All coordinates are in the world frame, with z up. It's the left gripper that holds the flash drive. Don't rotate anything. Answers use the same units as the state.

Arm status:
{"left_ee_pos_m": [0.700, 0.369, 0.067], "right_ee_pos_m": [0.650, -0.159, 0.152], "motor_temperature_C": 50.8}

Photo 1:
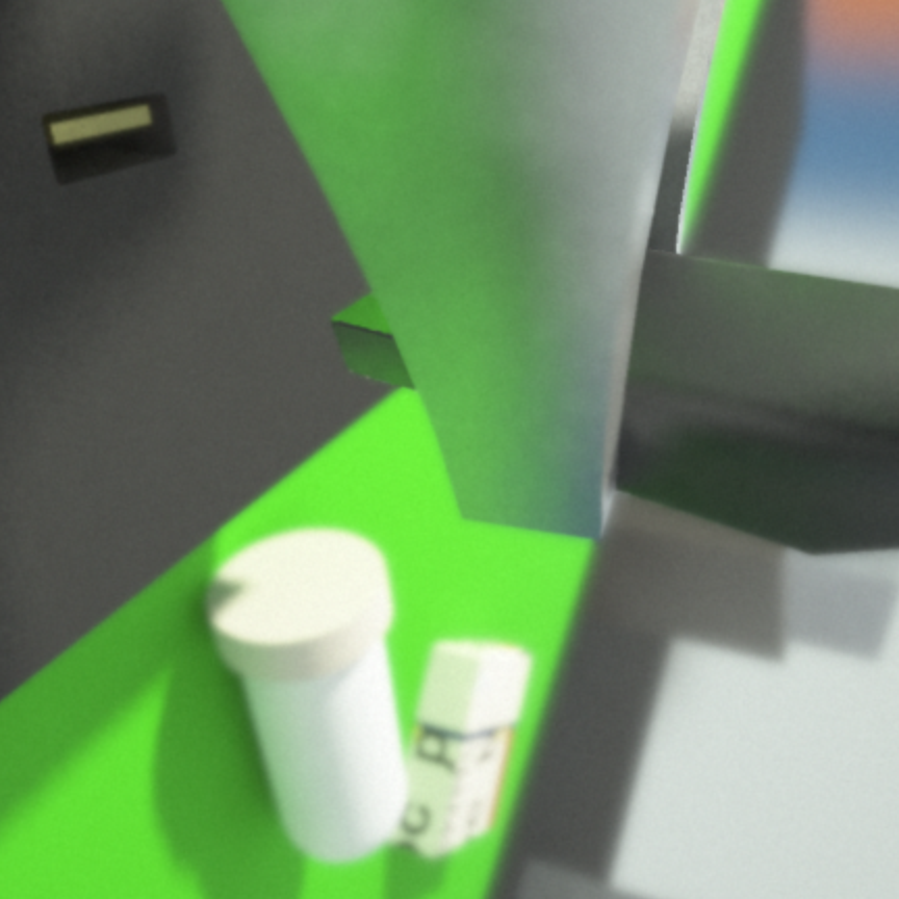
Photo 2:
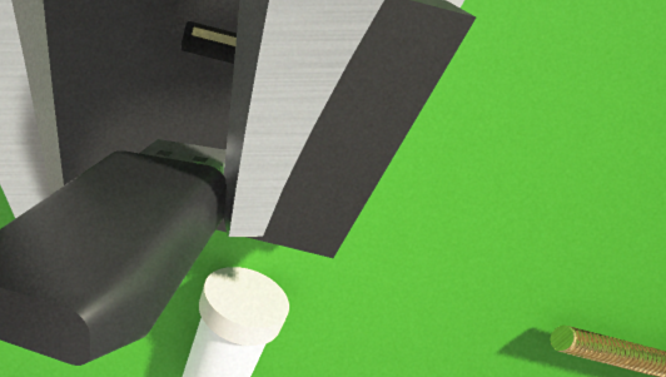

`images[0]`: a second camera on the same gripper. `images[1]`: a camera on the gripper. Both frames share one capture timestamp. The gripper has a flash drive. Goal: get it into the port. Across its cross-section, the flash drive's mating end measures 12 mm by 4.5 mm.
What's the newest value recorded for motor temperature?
50.8 C
